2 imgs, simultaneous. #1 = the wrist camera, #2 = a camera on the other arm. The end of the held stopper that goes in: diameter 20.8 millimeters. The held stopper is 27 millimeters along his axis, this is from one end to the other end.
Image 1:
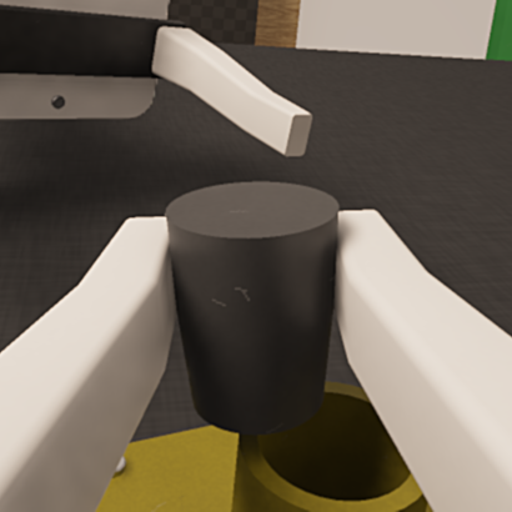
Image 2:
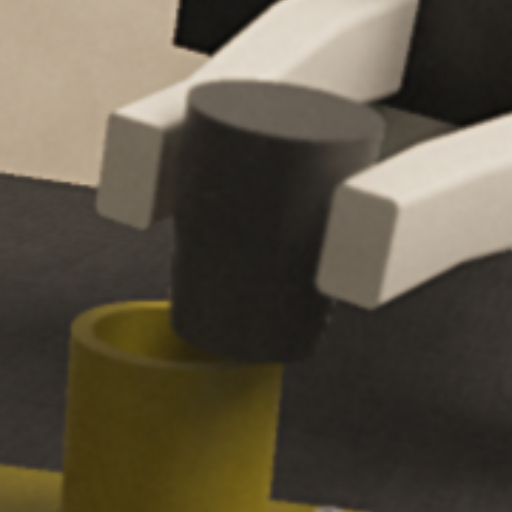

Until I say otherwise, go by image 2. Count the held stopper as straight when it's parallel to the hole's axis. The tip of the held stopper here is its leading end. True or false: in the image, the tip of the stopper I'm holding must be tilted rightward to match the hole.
True
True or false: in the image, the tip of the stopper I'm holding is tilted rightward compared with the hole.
False
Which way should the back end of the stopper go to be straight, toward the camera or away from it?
Away from the camera, by 6°.
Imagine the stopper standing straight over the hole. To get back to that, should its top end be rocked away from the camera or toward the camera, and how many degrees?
Away from the camera, 6 degrees.
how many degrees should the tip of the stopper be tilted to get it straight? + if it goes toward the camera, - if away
+6°
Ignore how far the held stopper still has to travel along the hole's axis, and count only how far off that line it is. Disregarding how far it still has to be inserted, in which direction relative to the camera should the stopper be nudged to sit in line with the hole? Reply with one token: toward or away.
away
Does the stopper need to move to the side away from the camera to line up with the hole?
Yes
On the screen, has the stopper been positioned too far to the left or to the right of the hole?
It has been positioned too far to the right.
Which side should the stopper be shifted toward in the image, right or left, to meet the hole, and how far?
Left, 7.9 mm
